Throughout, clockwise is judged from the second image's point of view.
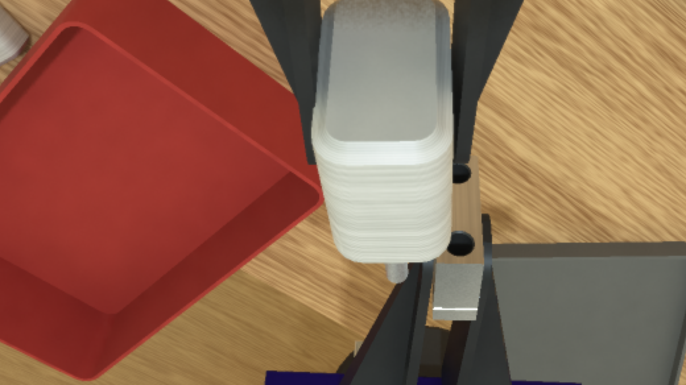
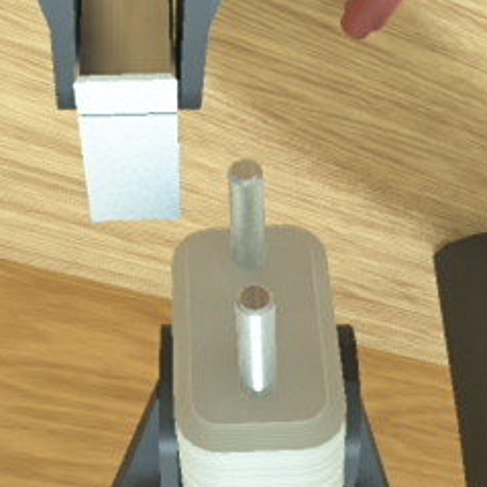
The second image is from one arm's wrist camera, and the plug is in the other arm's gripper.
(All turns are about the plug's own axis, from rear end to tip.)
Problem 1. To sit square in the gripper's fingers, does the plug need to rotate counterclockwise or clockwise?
clockwise
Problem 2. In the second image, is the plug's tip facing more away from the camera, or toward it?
toward
